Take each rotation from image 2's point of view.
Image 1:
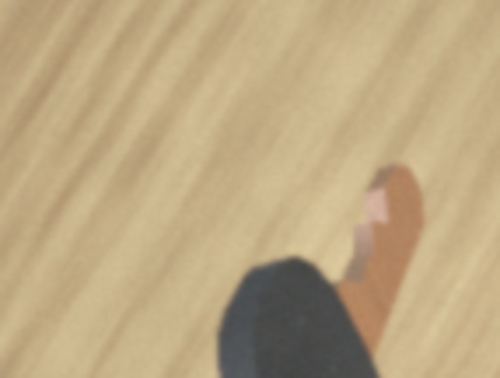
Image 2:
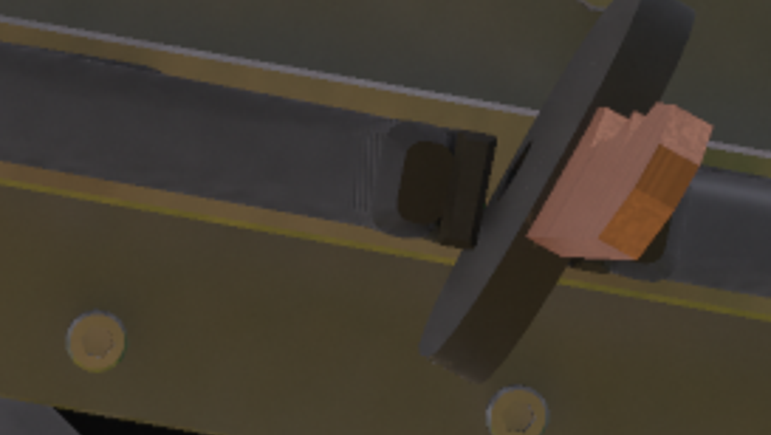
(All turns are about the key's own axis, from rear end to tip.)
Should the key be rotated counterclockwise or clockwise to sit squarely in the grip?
Counterclockwise
